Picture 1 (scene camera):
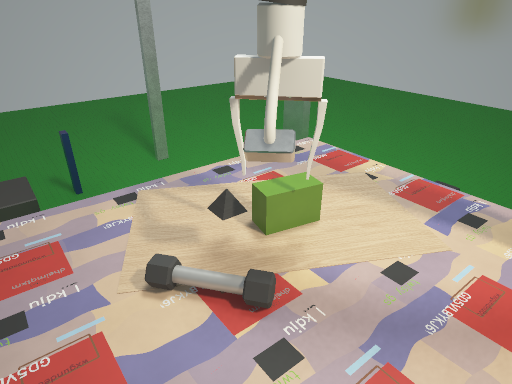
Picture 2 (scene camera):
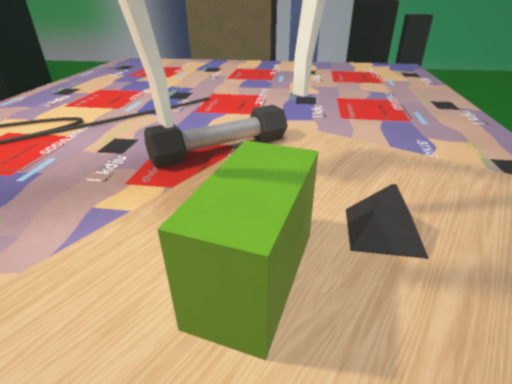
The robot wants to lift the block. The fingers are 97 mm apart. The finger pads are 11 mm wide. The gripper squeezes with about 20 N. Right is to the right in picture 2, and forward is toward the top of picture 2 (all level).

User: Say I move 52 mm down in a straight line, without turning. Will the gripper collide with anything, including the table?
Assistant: No.
